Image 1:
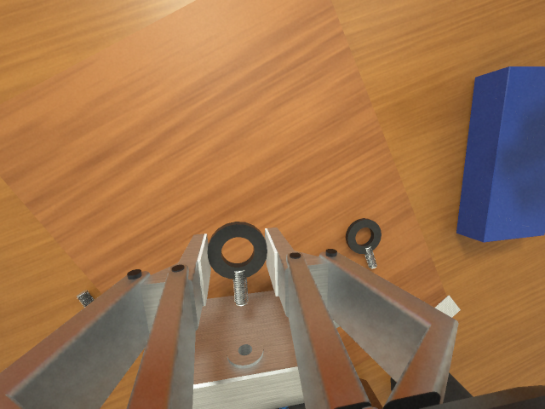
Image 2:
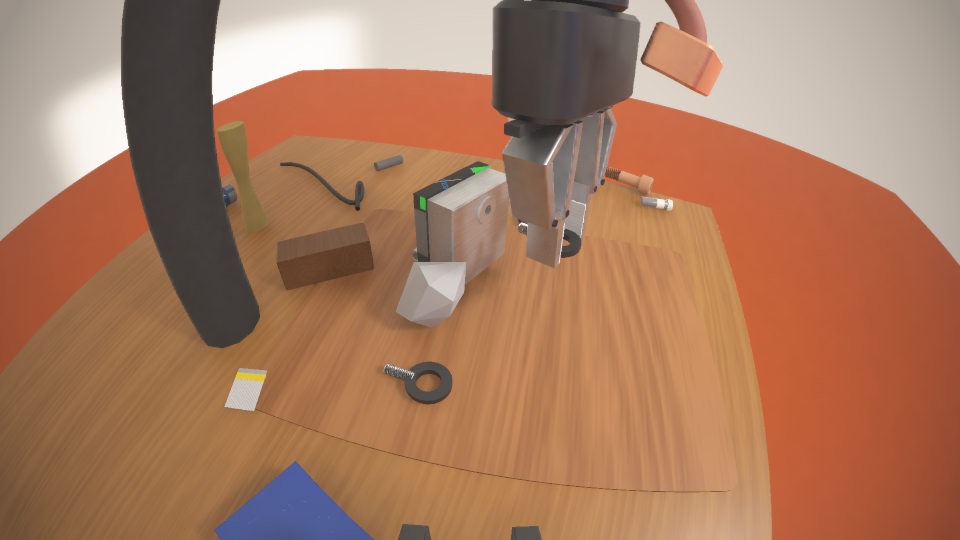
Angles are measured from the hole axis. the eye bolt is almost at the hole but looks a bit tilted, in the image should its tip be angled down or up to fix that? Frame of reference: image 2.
its tip should be angled up.
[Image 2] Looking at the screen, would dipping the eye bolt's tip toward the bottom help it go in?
No
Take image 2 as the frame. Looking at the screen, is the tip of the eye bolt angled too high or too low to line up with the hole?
Too low
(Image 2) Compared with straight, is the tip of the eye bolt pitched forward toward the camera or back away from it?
The tip is pitched back away from the camera.
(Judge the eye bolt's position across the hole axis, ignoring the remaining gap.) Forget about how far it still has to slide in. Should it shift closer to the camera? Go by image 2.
Yes
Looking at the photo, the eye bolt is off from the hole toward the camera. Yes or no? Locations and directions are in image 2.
No
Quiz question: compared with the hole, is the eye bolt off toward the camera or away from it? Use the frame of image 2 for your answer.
Away from it
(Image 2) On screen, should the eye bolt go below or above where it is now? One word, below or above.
above
